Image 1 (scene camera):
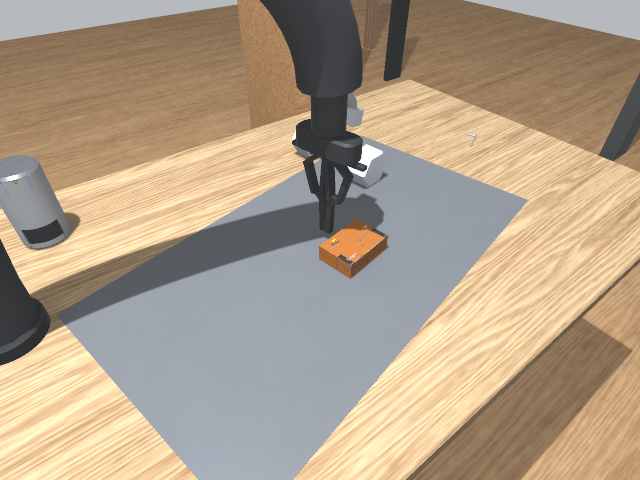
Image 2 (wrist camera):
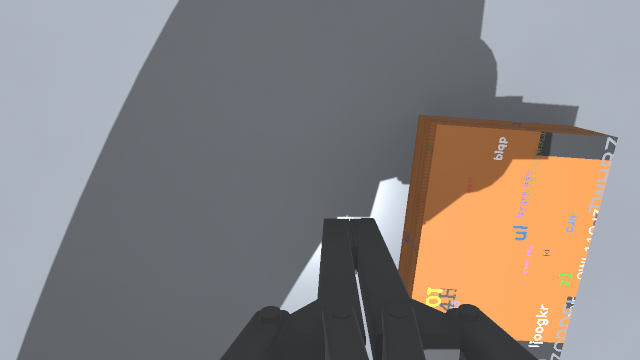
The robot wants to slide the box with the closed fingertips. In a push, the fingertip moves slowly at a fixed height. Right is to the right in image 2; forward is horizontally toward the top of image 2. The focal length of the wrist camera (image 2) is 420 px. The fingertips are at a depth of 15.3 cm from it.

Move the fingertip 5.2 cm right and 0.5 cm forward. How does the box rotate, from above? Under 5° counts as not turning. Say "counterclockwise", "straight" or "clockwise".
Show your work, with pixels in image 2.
The push goes from (348, 230) to (493, 219).
In image 2, it goes mostly right.
The center of mass is at (488, 237). Projected to the push's height, it's at (491, 240).
The push's line passes above the center of mass.
Pushing right, above the center of mass, turns it clockwise.
Answer: clockwise

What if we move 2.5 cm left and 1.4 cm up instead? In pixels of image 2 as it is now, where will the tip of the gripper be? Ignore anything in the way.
(275, 247)

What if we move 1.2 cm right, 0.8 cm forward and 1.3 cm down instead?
(376, 199)
